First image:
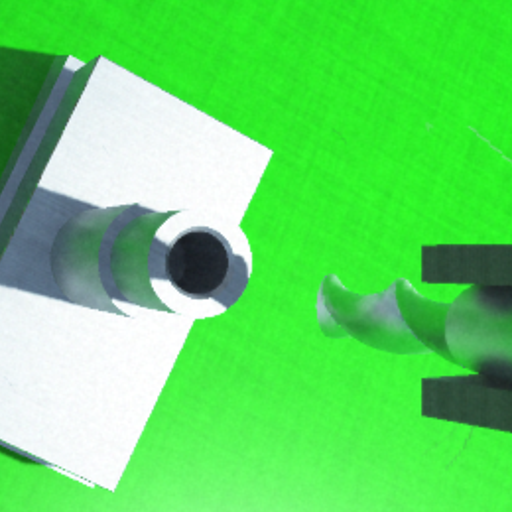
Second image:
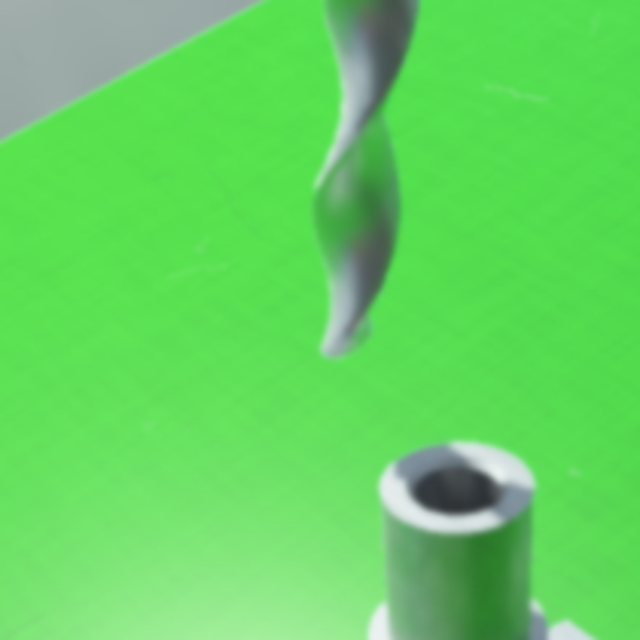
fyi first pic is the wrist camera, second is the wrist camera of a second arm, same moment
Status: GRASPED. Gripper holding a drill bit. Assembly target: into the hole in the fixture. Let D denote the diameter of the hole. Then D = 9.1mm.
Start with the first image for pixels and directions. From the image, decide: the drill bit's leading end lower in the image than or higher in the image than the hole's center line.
Lower
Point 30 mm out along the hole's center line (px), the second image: (453, 213)
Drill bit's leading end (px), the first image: (330, 305)
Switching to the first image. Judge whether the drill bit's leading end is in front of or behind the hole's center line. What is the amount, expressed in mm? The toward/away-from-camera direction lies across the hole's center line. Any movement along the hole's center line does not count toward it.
Behind, 15 mm
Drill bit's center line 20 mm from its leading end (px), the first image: (392, 314)
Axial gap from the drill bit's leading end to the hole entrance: 11 mm
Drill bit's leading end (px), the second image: (347, 338)
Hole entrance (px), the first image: (200, 262)
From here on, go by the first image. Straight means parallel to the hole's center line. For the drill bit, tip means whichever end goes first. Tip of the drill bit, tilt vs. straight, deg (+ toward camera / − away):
-7°
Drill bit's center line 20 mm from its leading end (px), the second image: (359, 160)
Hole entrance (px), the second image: (457, 485)
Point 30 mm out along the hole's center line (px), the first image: (293, 266)
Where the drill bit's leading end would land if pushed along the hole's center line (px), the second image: (353, 426)
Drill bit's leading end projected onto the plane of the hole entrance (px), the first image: (294, 301)
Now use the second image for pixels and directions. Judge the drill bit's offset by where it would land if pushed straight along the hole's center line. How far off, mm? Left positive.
11 mm
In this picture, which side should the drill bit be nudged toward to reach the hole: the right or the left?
It should be nudged toward the right.
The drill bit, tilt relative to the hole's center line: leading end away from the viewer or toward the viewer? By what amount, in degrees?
Away, 3 deg
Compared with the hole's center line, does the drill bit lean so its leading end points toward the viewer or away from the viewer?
Away
